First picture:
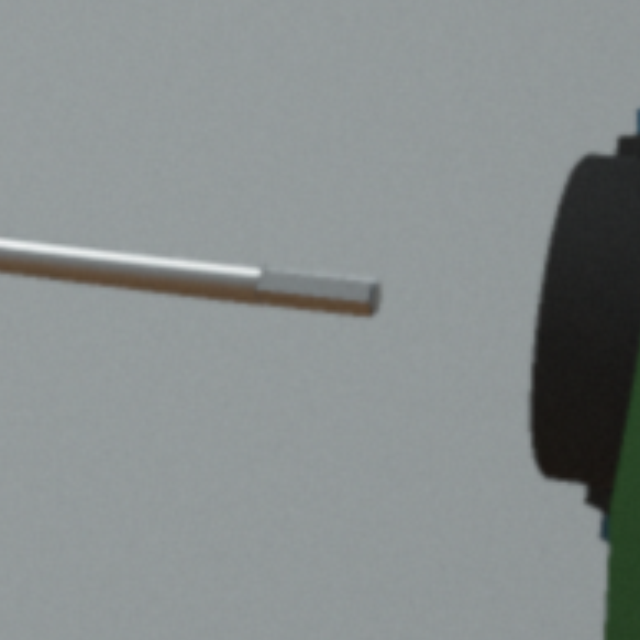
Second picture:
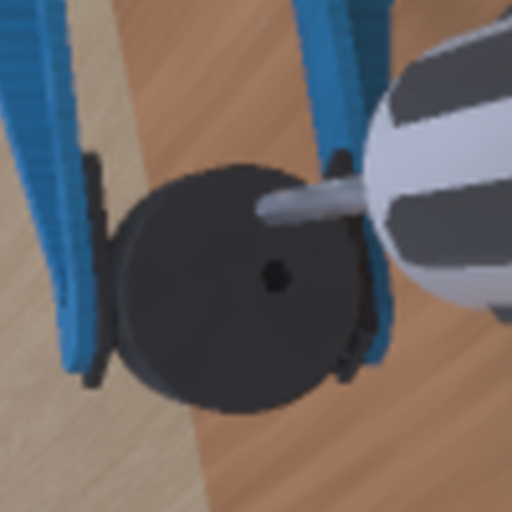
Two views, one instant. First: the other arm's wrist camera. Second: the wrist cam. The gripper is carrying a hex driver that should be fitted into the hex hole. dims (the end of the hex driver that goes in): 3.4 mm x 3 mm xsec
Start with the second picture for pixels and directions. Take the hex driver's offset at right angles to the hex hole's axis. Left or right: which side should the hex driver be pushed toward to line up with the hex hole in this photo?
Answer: right
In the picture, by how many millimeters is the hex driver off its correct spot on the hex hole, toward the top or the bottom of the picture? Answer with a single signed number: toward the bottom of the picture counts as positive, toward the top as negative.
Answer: -7.0 mm
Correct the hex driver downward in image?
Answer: Yes
